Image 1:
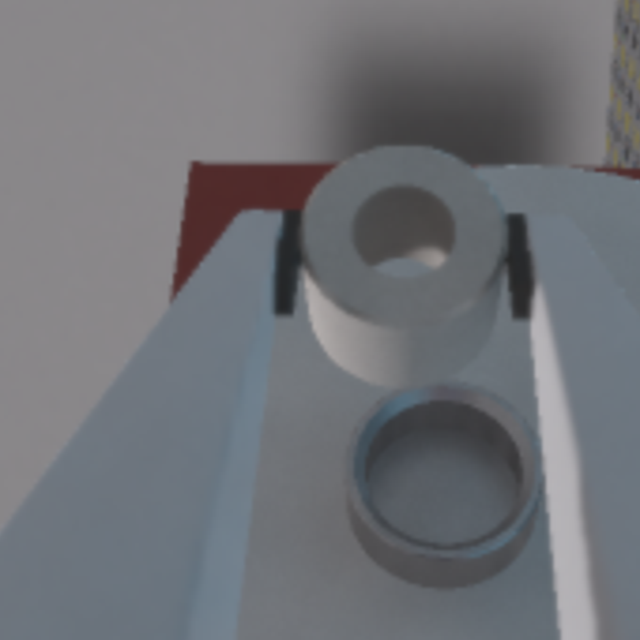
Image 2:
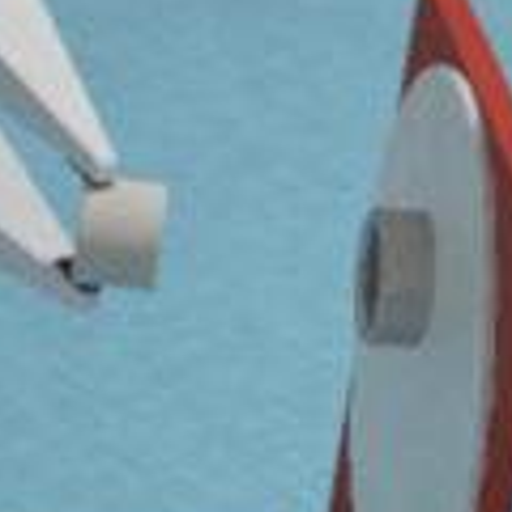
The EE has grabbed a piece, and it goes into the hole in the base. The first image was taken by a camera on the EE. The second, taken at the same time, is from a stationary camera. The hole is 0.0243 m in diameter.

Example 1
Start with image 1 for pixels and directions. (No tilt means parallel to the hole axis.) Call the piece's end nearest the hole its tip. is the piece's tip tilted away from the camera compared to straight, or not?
yes
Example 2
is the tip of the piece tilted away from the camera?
yes
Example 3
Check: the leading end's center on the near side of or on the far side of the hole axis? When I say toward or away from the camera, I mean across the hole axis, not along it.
Near side
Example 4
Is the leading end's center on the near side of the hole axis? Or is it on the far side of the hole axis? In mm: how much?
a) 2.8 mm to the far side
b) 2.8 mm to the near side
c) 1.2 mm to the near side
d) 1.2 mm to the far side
c
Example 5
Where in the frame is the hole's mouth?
[444, 464]
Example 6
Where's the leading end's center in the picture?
[403, 300]
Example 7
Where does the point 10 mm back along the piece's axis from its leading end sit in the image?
[403, 263]
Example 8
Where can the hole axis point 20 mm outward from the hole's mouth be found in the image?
[449, 400]
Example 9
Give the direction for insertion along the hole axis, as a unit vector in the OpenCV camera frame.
[0.01, 0.60, 0.80]
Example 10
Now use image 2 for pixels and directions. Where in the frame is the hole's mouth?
[367, 276]
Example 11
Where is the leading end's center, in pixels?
[161, 238]
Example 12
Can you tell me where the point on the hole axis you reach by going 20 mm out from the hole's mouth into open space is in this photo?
[278, 273]
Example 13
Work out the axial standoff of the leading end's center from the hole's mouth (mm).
46.7 mm
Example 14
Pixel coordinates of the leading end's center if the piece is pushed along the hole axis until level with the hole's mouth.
[371, 248]
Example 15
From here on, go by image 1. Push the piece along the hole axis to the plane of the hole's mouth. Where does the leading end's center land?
[400, 469]
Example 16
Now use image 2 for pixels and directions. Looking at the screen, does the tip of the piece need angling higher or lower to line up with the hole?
Higher
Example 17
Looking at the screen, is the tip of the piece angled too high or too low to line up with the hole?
Too low
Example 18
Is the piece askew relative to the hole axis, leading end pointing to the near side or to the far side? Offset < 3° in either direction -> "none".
Near side
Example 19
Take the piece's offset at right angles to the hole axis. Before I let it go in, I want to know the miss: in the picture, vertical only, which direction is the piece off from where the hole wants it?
Up
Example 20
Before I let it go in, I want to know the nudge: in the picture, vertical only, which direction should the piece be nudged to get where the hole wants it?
Down
